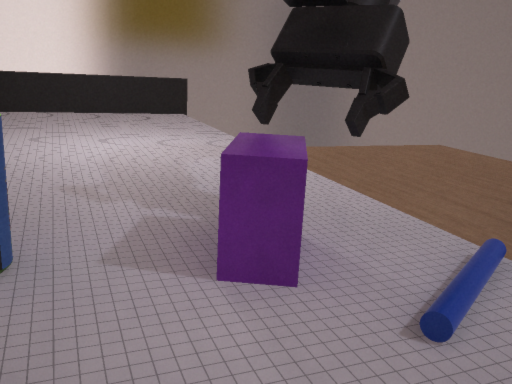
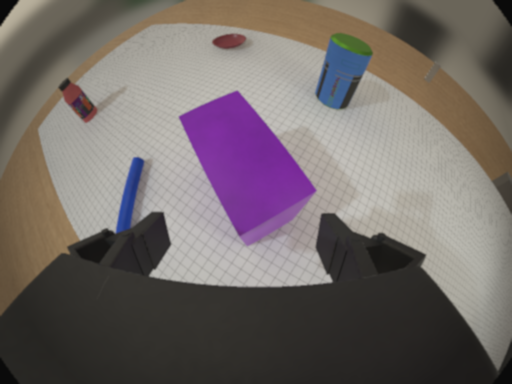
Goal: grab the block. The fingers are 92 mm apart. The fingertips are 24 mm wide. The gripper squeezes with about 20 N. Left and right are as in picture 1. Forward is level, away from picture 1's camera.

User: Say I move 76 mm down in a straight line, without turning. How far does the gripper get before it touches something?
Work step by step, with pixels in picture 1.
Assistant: Path of the gripper's tip: (303, 122) to (297, 199)
Height above the table: 112 mm to 36 mm
Nothing is in the way.
Answer: All the way
